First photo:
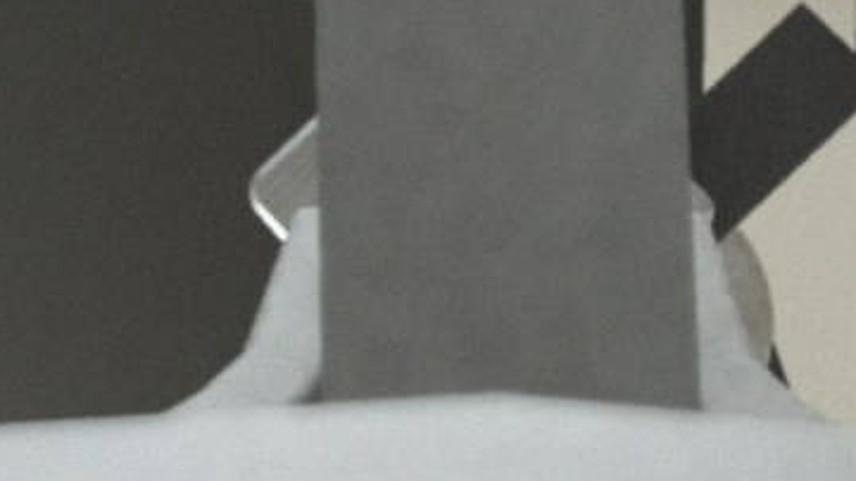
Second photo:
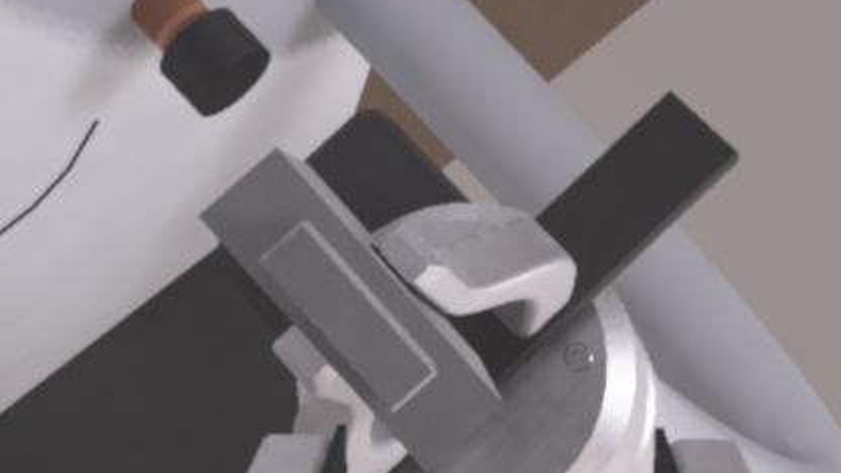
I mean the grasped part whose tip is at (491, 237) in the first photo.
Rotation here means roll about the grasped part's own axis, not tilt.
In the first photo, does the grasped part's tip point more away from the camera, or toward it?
away

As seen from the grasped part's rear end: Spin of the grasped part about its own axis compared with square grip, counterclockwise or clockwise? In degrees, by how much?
2° counterclockwise
